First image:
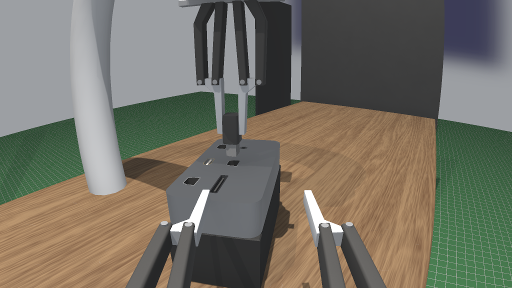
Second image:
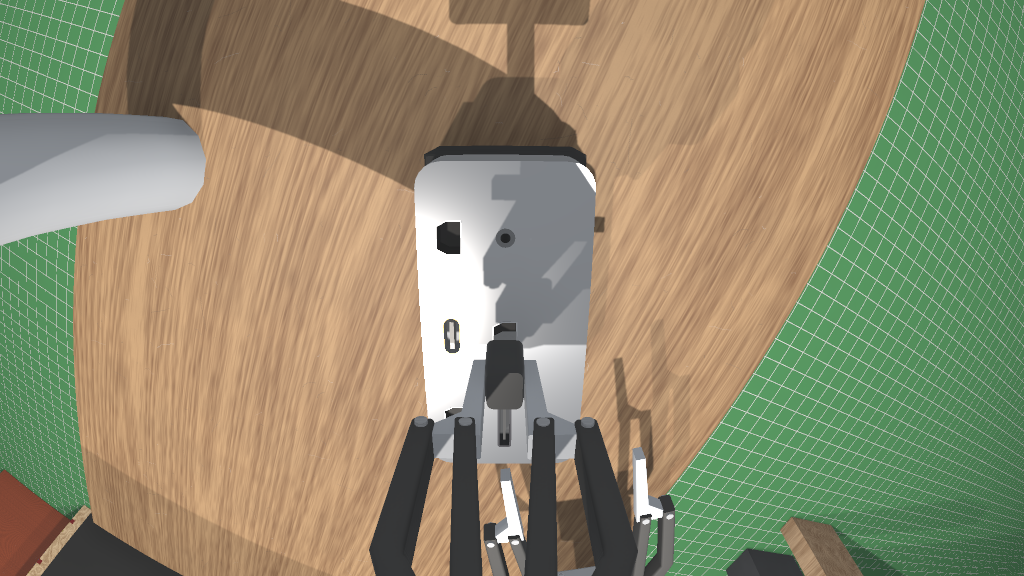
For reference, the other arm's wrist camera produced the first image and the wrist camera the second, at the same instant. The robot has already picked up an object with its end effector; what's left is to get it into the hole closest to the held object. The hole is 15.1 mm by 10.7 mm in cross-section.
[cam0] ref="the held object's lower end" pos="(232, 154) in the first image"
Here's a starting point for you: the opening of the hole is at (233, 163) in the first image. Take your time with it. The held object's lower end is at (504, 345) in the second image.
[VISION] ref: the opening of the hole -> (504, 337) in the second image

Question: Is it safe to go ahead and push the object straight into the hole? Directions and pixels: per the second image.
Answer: Yes. It's lined up and straight, so guide it straight in.
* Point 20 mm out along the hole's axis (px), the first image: (232, 144)
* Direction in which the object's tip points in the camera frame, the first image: [0.00, 0.95, 0.30]
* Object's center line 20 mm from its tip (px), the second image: (504, 366)
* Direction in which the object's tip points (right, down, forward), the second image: [0.01, -0.33, 0.94]
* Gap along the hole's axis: 9 mm
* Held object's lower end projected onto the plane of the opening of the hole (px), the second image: (504, 337)
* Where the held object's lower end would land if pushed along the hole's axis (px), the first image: (233, 163)
